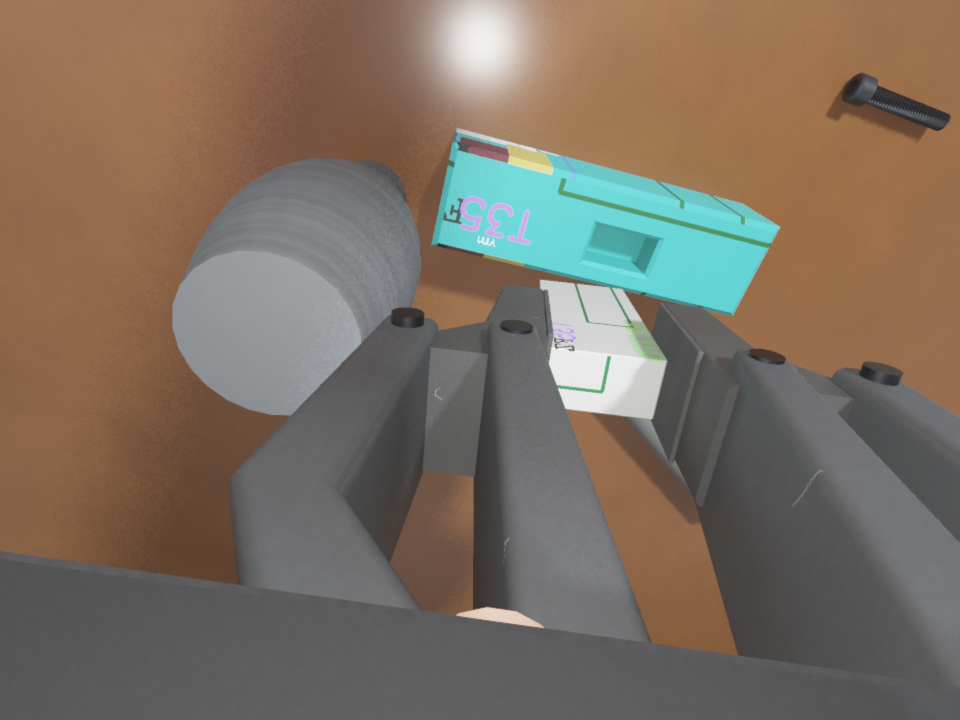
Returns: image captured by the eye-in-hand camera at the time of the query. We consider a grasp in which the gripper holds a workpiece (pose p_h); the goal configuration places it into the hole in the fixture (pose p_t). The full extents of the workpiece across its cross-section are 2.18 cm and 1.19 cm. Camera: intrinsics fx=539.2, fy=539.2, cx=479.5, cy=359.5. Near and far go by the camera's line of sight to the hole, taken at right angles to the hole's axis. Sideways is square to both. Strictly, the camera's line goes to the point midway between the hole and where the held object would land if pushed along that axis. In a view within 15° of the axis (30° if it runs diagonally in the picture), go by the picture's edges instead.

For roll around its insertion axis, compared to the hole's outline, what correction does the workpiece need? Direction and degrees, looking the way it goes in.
Clockwise 9°
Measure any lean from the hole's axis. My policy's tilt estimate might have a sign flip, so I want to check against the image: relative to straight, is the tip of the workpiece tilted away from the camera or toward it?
The tip is tilted away from the camera.
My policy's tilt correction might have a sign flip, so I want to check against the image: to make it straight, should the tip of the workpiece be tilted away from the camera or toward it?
The tip should be tilted toward the camera.
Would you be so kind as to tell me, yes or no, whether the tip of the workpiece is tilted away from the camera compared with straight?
Yes
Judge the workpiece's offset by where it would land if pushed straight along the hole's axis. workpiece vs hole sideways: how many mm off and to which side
18.6 mm, left
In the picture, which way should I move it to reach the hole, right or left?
right
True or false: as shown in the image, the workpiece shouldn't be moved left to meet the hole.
True
